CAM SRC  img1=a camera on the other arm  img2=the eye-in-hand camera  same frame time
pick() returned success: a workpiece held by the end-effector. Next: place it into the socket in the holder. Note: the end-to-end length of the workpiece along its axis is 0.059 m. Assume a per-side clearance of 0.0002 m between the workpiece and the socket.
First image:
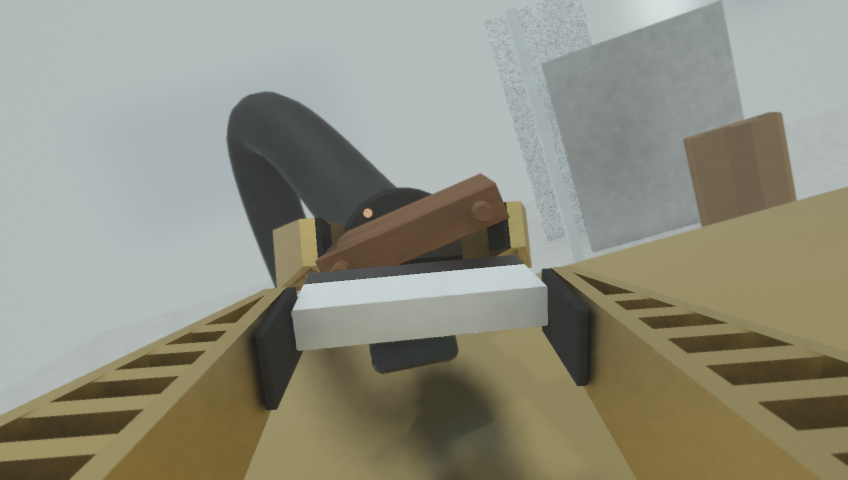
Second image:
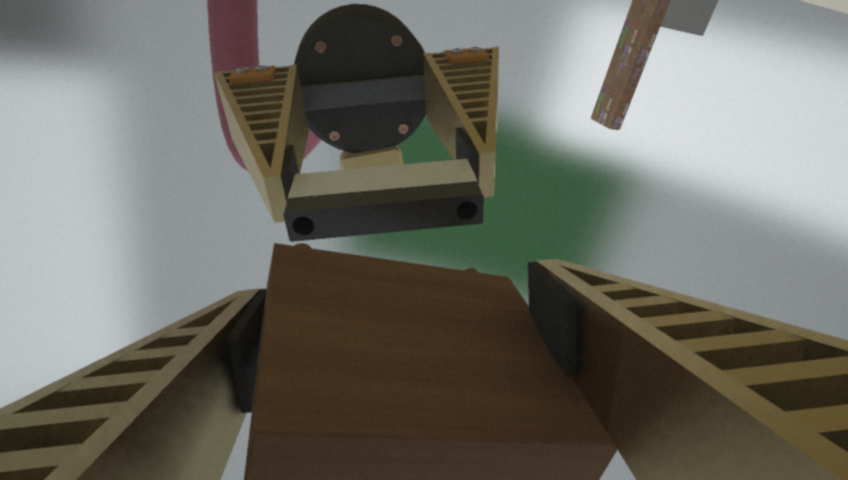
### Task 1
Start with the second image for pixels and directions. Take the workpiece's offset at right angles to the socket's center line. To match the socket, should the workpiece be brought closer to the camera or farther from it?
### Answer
Closer
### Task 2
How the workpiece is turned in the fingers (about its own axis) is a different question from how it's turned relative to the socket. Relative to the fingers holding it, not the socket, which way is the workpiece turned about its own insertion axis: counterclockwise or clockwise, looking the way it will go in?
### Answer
Clockwise
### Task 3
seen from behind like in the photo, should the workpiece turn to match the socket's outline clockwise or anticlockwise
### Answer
anticlockwise
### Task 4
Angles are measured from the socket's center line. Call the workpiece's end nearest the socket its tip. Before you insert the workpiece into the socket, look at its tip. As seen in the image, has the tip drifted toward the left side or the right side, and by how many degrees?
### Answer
The left side, 7 degrees
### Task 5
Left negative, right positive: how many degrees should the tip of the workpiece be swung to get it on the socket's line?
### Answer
7°
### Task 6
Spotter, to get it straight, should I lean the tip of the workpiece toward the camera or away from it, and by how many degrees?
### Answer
Toward the camera, 4°
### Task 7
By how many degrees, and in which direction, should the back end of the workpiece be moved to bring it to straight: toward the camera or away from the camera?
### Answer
4°, away from the camera
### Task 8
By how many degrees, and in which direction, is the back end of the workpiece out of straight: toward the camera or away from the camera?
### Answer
4°, toward the camera
